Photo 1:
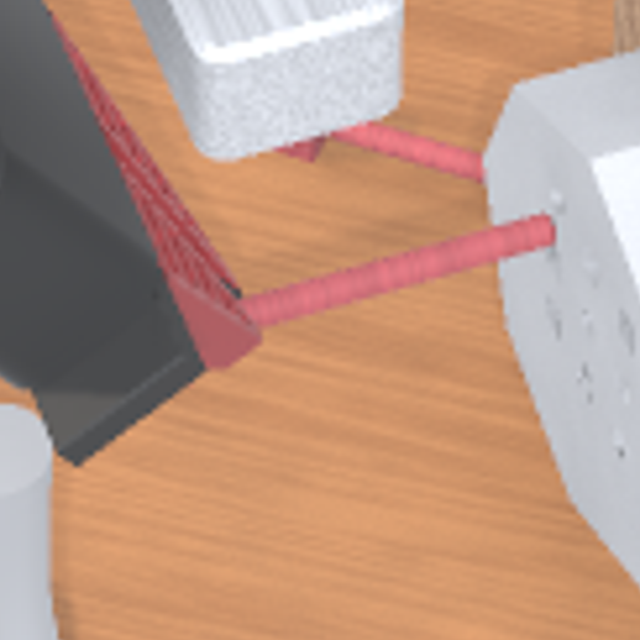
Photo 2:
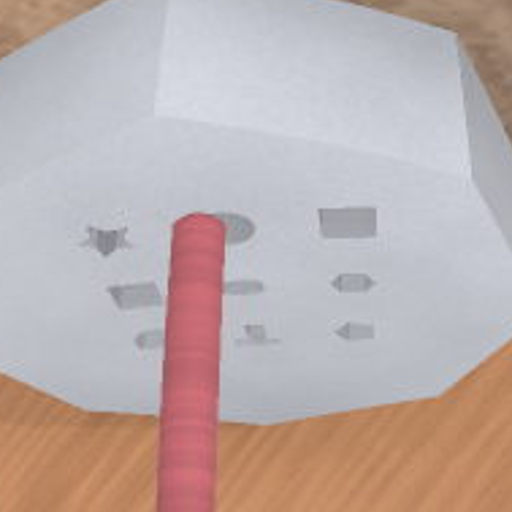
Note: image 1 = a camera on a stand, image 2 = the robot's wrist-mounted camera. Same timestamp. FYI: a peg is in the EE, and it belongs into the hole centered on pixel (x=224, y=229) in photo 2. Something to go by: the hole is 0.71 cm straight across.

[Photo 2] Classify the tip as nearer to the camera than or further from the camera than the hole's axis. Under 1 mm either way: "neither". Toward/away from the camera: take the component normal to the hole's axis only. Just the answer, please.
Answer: nearer
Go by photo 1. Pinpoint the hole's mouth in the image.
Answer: (592, 266)
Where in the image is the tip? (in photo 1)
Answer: (552, 227)
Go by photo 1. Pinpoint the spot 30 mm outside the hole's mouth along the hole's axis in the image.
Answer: (417, 316)
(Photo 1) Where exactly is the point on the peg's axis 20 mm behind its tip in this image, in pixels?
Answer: (434, 261)
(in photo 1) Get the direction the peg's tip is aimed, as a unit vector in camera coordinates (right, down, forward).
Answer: [0.93, -0.27, 0.25]
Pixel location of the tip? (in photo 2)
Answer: (199, 223)
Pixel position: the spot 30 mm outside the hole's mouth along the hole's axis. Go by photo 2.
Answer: (215, 463)
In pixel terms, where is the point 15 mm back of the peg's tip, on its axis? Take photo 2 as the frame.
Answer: (192, 350)
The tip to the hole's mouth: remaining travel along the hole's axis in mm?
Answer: 7.2 mm
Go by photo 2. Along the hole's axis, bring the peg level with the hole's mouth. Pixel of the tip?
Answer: (203, 170)
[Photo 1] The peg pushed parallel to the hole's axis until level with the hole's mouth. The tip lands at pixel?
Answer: (594, 215)
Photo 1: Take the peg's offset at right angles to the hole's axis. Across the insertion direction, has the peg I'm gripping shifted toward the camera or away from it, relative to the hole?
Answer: It has shifted toward the camera.
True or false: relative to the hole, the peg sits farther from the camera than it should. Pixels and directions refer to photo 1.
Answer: False
